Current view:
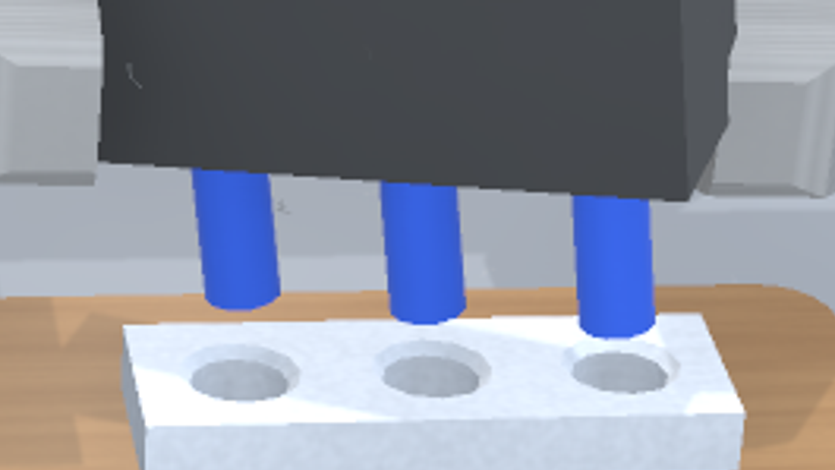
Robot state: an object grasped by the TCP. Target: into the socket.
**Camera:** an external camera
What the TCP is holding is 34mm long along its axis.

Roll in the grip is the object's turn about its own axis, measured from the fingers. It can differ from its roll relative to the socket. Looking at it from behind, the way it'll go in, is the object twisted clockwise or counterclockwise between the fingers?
clockwise

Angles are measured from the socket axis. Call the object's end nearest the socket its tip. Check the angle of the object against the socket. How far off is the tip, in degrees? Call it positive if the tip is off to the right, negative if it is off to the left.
+7.6°

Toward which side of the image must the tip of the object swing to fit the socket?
Left

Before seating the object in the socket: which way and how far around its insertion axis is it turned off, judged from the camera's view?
clockwise 25.5°

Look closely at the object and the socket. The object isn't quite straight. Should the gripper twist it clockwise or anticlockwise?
anticlockwise

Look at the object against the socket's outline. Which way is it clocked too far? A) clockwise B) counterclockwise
A
